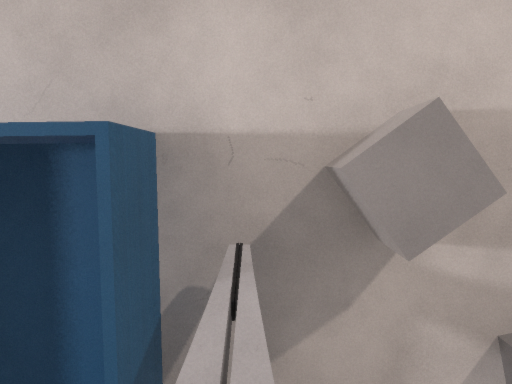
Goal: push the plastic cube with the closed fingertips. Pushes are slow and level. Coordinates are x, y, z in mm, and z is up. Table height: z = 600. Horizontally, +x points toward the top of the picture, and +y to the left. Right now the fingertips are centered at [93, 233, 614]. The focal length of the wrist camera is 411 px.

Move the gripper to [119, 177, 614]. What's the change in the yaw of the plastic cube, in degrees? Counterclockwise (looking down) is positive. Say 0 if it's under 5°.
0
